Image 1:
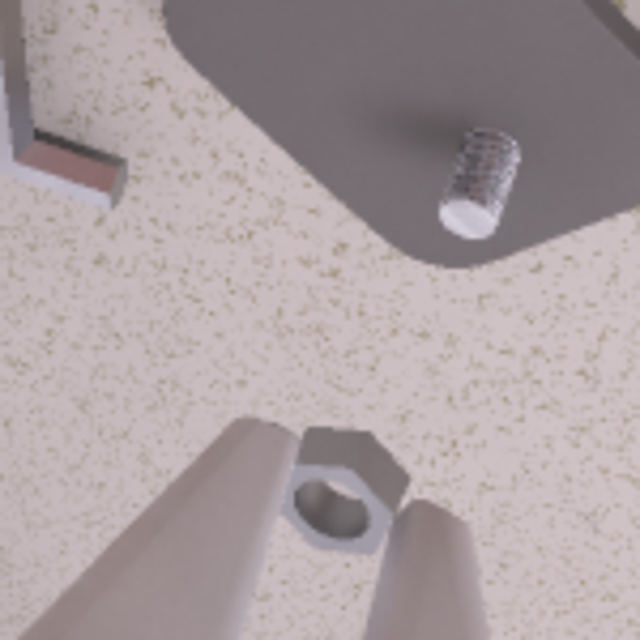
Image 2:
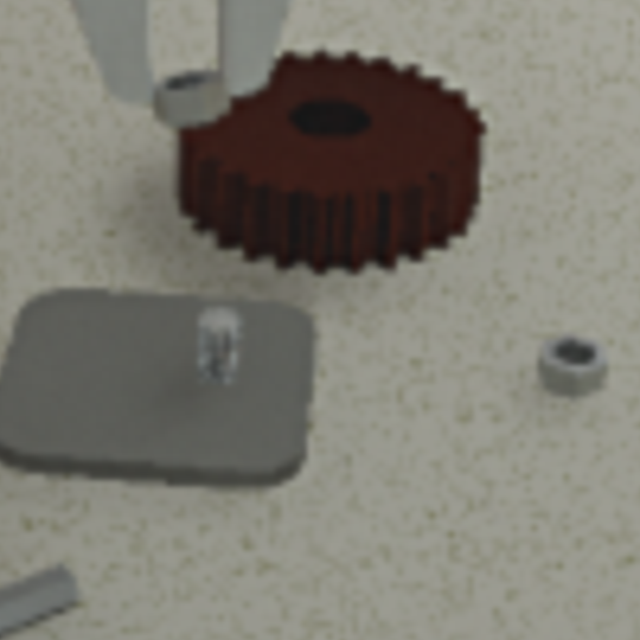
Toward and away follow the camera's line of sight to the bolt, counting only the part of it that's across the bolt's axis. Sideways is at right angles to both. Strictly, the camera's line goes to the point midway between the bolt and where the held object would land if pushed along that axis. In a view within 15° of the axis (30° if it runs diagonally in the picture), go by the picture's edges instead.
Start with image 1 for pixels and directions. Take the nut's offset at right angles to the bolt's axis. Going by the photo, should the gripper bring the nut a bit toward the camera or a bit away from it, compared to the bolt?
A bit away from the camera, 4 mm.
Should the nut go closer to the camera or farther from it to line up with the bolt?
Farther
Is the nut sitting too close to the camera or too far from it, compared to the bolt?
Too close
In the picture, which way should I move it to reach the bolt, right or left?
right
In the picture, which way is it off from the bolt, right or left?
left
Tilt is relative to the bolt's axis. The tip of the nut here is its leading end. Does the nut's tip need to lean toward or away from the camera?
It needs to lean toward the camera.
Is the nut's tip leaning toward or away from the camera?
It's leaning away from the camera.
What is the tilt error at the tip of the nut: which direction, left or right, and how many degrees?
Right, 5°
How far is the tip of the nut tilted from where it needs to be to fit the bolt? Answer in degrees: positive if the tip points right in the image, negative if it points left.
+5°
